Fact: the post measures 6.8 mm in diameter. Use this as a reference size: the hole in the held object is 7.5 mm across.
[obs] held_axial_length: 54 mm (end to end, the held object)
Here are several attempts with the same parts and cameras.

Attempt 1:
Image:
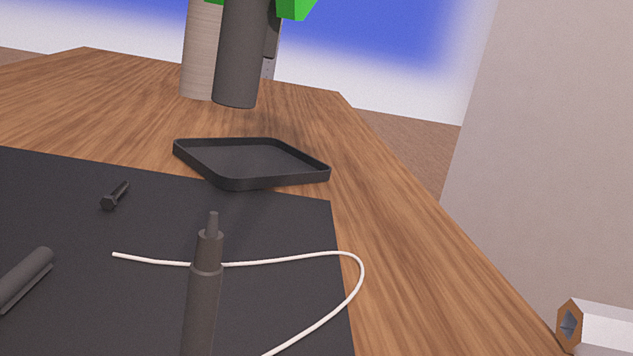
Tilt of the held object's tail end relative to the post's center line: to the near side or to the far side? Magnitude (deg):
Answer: 0°
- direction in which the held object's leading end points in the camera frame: [-0.20, 0.93, 0.32]

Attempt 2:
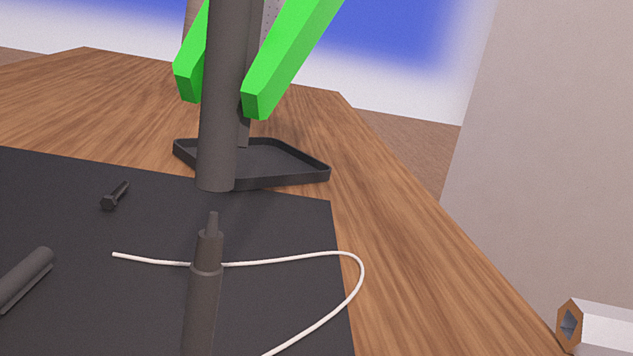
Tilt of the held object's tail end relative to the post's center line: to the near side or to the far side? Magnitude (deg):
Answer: far side, 2°
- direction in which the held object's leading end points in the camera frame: [-0.15, 0.94, 0.29]

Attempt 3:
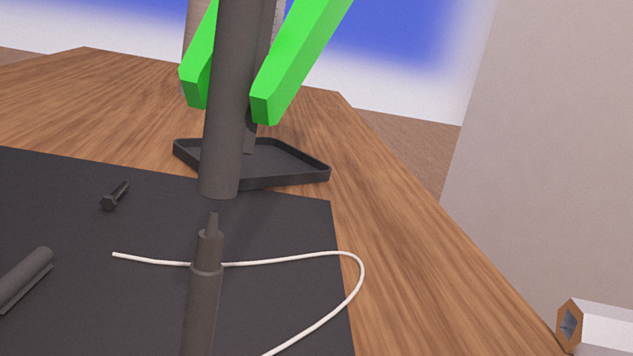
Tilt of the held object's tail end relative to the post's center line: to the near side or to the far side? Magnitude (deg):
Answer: 0°
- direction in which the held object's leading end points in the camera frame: [-0.19, 0.93, 0.32]

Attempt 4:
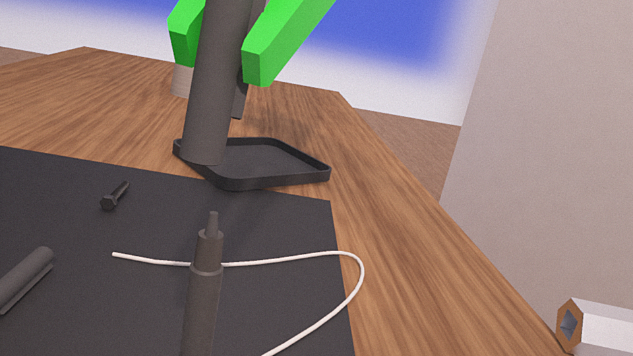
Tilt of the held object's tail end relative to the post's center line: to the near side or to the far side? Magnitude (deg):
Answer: far side, 2°
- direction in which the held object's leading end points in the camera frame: [-0.24, 0.93, 0.27]

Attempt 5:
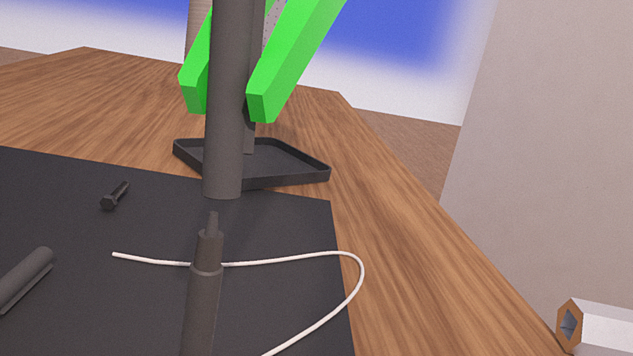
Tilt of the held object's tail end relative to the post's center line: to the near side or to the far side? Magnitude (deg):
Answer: far side, 7°
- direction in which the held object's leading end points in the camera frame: [-0.11, 0.97, 0.21]
